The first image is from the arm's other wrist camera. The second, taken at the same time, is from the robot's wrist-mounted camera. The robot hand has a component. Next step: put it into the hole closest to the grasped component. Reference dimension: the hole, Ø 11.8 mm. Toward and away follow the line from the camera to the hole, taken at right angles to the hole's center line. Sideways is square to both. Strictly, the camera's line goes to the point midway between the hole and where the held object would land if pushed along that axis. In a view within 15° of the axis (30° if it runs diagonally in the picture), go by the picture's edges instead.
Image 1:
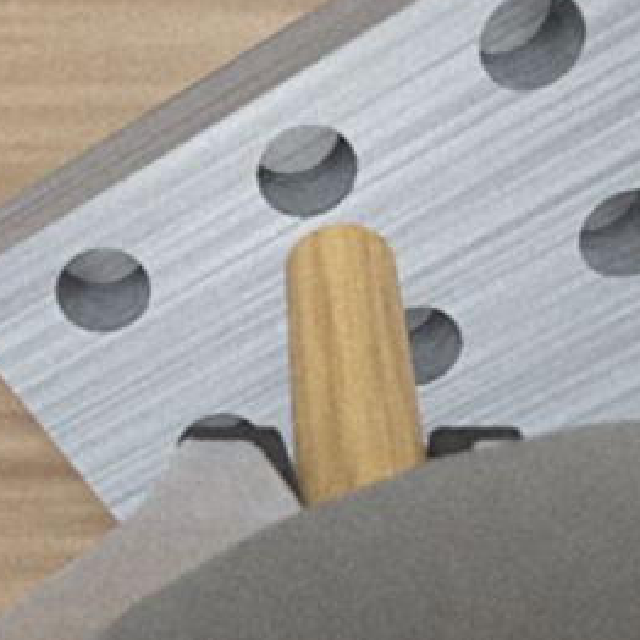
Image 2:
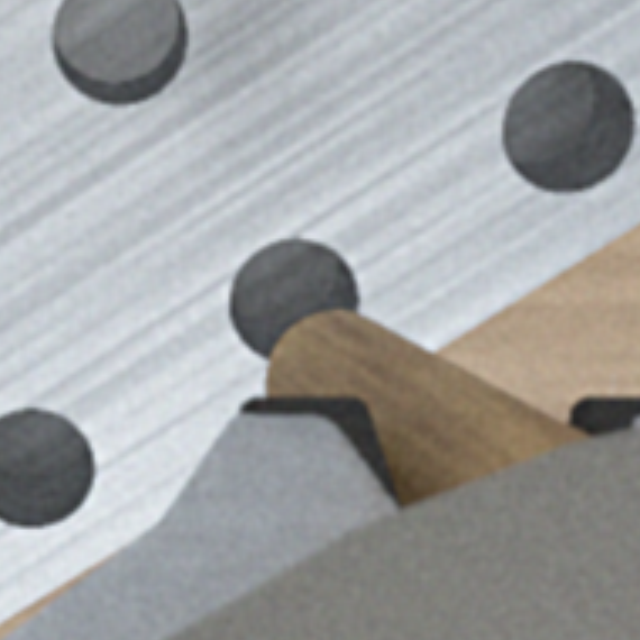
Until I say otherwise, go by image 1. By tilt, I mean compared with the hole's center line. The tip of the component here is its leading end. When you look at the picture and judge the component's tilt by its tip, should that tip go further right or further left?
The tip should go further left.
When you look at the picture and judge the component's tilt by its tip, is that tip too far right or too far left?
The tip is too far right.
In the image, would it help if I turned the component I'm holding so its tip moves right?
No
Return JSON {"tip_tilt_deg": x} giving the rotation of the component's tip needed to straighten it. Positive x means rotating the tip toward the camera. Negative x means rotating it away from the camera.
{"tip_tilt_deg": -5.1}
